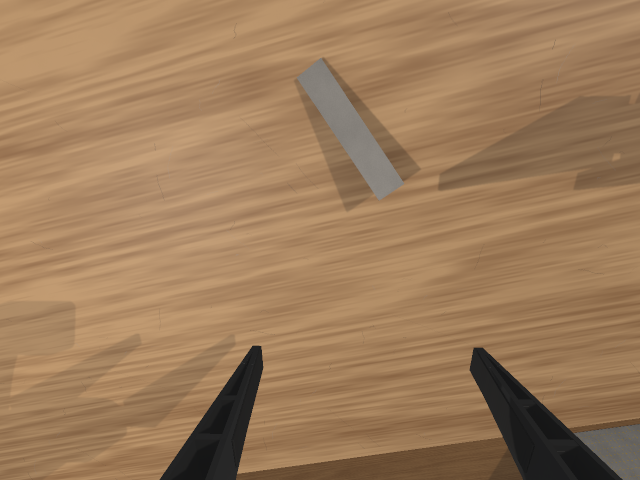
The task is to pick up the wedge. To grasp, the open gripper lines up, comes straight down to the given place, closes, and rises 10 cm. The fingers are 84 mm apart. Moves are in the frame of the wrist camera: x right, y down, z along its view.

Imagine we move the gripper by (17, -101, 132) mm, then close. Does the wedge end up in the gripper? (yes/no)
yes

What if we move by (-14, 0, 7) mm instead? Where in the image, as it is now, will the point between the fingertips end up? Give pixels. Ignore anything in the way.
(330, 353)

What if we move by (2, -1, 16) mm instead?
(364, 343)

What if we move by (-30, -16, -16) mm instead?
(288, 328)

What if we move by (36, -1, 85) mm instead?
(402, 311)
